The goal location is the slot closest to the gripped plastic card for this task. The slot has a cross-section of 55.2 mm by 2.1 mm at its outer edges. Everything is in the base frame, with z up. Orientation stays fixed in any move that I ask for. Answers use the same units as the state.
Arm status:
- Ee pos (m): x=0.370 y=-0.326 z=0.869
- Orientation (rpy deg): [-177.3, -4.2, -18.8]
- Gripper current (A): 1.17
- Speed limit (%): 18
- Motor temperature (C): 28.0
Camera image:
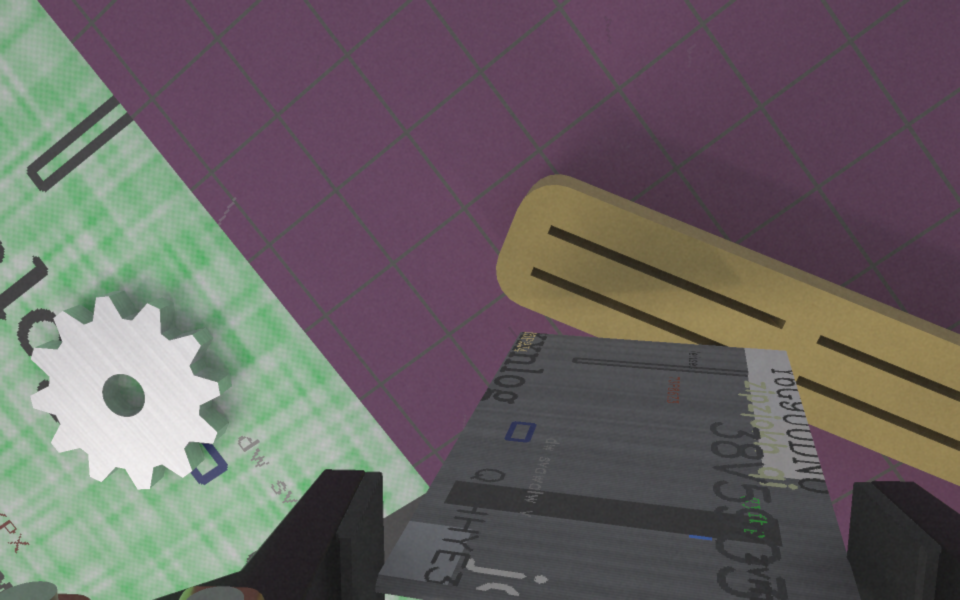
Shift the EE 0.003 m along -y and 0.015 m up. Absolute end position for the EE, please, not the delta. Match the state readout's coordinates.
x=0.370 y=-0.329 z=0.884
